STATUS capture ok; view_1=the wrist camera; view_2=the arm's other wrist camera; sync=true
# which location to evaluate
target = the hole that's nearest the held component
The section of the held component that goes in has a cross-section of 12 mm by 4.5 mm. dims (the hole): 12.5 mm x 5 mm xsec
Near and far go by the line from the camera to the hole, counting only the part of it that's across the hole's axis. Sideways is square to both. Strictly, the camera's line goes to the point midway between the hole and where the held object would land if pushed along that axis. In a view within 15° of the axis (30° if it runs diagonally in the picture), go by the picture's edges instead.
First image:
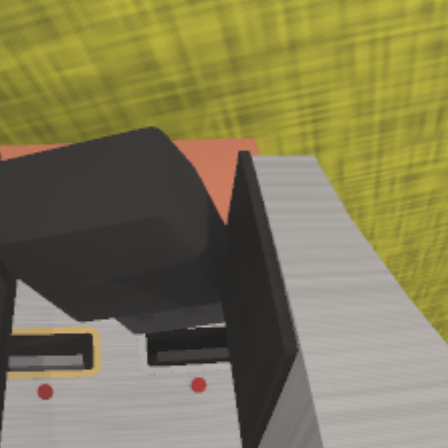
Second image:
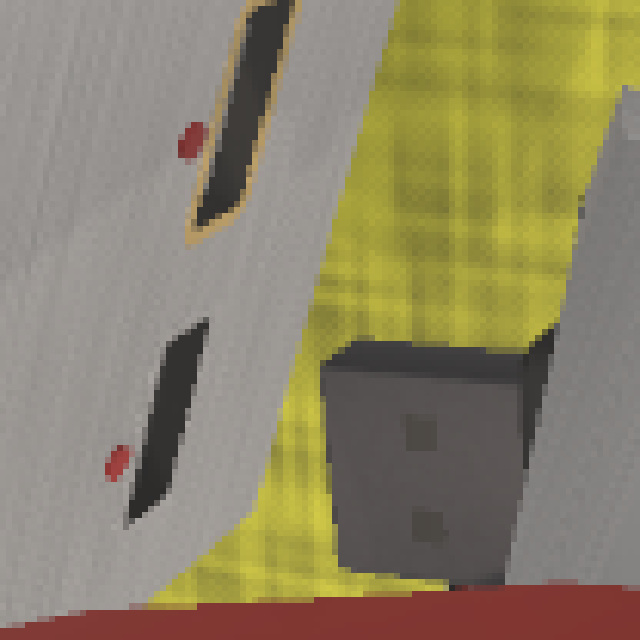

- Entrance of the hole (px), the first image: (194, 346)
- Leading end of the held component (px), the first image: (182, 311)
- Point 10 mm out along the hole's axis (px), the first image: (205, 321)
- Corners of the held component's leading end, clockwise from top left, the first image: (133, 300), (230, 285), (234, 321), (133, 335)
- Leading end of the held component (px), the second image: (344, 454)
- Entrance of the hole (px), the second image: (166, 423)
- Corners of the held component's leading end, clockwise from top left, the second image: (315, 363), (354, 336), (372, 538), (336, 571)
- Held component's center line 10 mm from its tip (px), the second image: (518, 472)
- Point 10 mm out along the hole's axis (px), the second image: (321, 503)
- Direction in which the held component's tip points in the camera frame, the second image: [-0.96, -0.04, 0.29]
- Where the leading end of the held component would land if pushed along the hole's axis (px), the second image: (189, 375)
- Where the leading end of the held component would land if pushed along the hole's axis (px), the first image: (174, 336)
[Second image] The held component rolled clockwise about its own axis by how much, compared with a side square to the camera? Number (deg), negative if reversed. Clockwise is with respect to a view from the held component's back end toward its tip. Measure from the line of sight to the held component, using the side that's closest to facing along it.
-24
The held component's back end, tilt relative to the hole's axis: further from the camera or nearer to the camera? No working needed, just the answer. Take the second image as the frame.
Nearer
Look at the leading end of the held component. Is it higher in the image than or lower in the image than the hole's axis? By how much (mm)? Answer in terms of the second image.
3.0 mm higher
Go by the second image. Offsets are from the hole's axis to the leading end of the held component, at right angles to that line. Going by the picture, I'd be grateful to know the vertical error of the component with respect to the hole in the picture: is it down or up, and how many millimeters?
Up, 3.0 mm
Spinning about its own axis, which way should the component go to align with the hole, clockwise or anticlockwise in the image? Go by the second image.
It should go anticlockwise.
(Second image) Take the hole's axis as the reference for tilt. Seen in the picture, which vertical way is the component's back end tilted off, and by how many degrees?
Up, 18°
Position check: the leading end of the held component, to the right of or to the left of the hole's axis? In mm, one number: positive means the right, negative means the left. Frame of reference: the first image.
-3.0
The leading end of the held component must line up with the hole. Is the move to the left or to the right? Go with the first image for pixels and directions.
Right
